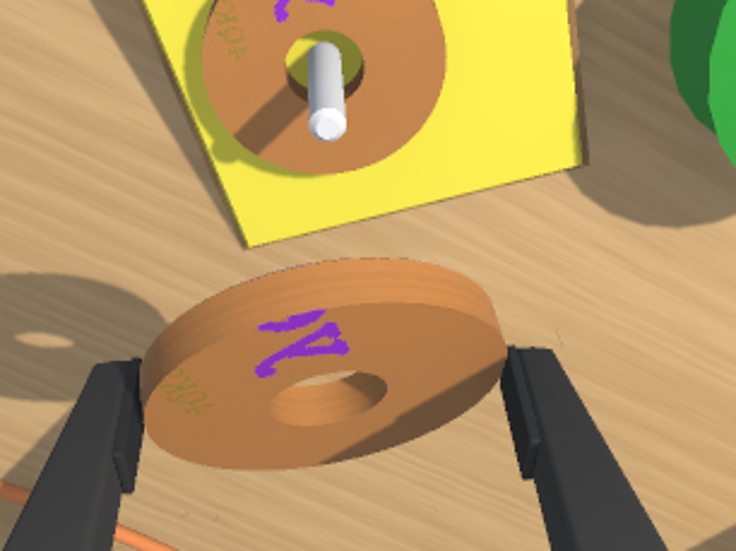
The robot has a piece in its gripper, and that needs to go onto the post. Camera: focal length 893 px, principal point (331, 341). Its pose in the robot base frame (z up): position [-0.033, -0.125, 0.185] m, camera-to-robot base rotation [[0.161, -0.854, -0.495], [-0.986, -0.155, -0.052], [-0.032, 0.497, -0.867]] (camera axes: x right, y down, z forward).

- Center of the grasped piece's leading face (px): (320, 358)
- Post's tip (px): (327, 128)
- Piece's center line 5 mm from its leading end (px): (327, 394)
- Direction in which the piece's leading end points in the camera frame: [-0.19, -0.87, 0.46]
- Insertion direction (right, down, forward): [-0.03, -0.67, 0.74]
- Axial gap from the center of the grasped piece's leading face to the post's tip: 51.3 mm
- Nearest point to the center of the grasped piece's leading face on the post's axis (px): (338, 336)
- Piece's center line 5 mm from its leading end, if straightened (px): (321, 387)
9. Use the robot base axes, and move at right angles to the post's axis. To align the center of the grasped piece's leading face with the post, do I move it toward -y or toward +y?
-y
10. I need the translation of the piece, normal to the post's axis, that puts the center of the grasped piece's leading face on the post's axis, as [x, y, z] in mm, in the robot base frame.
[4.0, -1.7, 0.7]
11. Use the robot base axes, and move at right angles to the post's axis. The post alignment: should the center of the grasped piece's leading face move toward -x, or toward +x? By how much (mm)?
4.0 mm +x
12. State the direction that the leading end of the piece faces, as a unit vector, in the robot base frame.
[0.48, 0.30, -0.83]
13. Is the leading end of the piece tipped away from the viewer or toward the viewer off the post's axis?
Toward
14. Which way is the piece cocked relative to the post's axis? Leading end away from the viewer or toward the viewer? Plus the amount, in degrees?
19.6° toward
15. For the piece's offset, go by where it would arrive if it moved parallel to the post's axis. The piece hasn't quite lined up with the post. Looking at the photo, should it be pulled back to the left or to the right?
It should be pulled back to the right.
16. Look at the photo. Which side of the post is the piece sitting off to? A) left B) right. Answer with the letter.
A
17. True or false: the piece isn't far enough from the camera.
False
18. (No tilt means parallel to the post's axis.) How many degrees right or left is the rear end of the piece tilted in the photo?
8.8° right.
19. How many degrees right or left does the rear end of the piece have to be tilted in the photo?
8.8° left.
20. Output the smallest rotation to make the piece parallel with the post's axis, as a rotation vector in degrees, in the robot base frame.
[-12, 17, -1]
